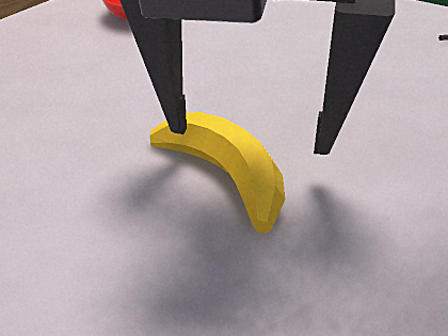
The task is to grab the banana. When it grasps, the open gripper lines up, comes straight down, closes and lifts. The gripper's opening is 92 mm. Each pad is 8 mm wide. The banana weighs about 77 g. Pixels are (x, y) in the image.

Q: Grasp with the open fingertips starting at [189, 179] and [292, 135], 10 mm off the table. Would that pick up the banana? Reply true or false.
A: true
